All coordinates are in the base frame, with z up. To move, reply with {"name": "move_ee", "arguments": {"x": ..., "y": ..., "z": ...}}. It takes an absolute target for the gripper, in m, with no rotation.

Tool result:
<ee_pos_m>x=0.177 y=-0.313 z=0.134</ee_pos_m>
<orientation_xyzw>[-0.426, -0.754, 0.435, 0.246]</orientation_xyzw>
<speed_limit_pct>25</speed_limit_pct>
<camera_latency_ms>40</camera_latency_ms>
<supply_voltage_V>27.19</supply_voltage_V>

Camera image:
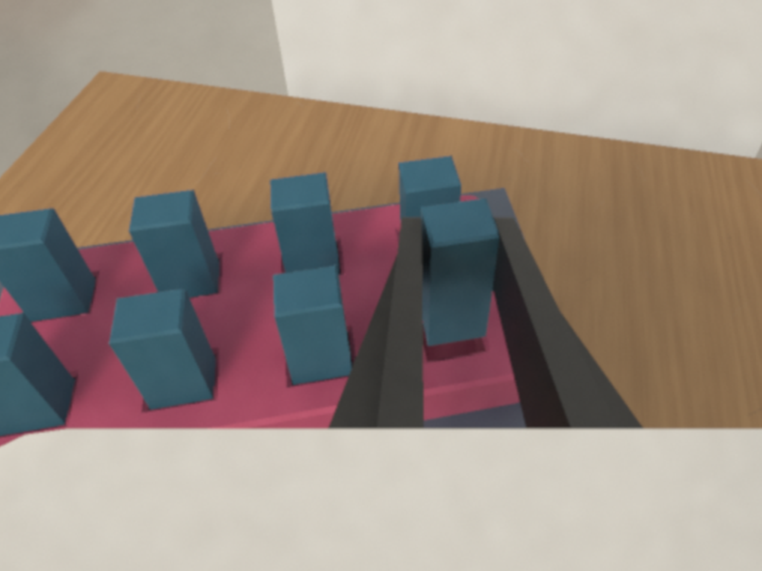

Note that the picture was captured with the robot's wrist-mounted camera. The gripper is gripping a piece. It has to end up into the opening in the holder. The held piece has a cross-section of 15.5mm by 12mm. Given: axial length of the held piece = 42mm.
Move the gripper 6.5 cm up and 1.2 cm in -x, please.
{"name": "move_ee", "arguments": {"x": 0.165, "y": -0.313, "z": 0.199}}
